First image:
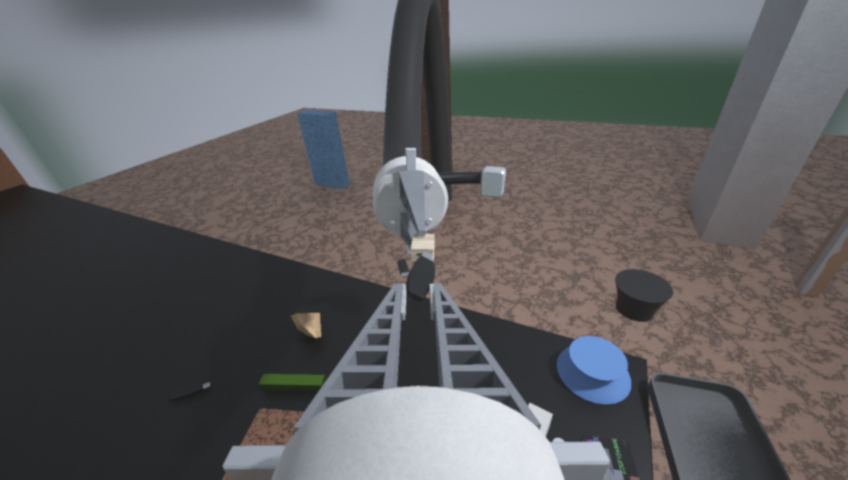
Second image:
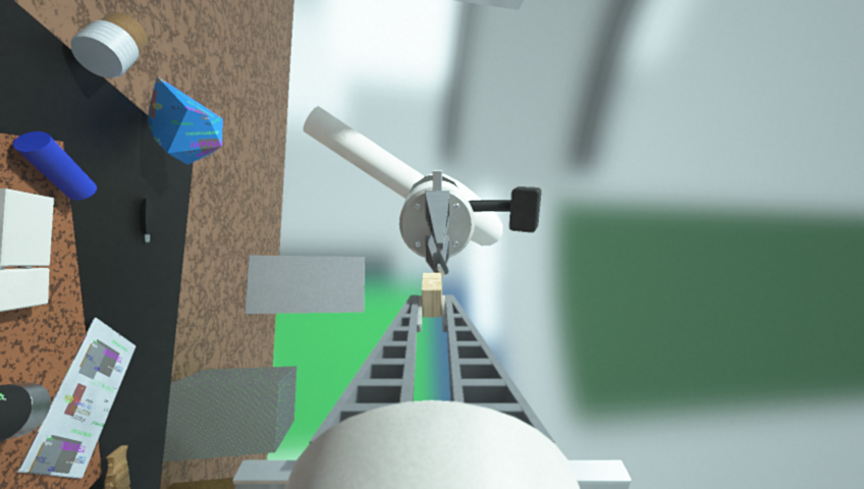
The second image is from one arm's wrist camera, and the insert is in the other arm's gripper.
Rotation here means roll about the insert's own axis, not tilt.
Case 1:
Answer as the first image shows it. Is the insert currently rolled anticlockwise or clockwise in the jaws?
clockwise
